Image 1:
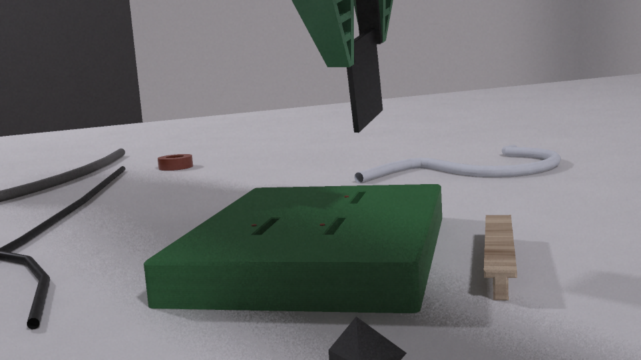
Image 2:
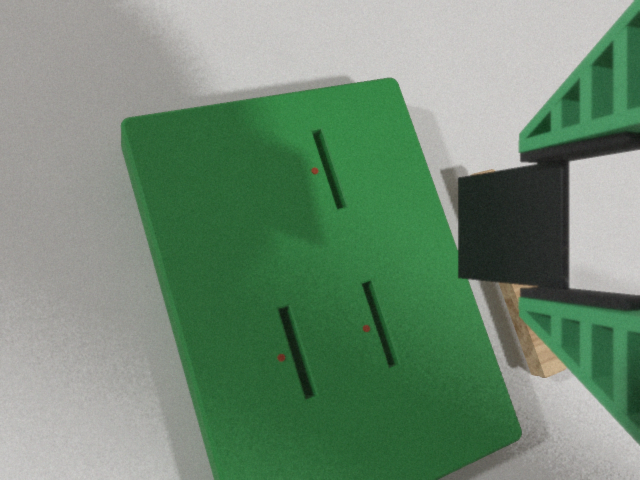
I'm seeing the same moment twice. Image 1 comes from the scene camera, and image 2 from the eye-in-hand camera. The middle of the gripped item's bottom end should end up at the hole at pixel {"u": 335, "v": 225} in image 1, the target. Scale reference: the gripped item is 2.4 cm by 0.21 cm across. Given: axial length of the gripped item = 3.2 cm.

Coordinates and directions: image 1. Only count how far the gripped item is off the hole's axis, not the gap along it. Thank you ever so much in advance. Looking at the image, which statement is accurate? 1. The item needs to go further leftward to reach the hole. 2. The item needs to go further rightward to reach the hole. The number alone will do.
1

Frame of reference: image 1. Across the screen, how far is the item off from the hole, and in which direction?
14.4 mm to the right

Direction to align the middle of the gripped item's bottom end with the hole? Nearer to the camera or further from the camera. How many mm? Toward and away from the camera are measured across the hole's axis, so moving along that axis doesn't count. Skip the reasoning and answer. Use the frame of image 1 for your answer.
14.4 mm nearer

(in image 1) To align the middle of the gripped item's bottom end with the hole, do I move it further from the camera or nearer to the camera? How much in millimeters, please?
14.4 mm nearer

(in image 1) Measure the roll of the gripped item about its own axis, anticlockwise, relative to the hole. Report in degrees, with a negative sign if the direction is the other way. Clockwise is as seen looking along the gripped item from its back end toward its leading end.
-14

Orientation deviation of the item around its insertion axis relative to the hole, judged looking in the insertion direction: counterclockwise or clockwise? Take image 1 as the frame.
clockwise

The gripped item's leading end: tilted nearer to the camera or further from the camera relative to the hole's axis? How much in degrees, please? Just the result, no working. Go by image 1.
13° further

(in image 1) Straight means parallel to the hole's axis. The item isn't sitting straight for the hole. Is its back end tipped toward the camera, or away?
Toward

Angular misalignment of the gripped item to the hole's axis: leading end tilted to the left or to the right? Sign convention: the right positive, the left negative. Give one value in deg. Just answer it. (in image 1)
3

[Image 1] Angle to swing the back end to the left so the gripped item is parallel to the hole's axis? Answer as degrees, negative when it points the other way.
-3
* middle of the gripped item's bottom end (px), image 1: (368, 121)
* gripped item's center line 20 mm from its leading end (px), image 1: (363, 69)
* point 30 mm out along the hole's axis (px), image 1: (330, 142)
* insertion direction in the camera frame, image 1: [0.06, 0.98, 0.18]
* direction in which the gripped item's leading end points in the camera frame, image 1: [0.12, 0.91, 0.40]
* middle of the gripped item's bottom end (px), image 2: (461, 227)
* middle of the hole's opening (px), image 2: (380, 323)
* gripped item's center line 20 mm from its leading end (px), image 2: (520, 225)
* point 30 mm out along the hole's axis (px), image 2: (434, 311)
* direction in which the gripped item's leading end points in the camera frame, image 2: [-0.37, 0.00, 0.93]
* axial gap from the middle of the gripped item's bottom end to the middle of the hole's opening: 35.3 mm
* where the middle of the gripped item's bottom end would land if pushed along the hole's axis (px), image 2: (395, 257)
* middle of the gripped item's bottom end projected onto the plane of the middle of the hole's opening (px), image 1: (373, 213)
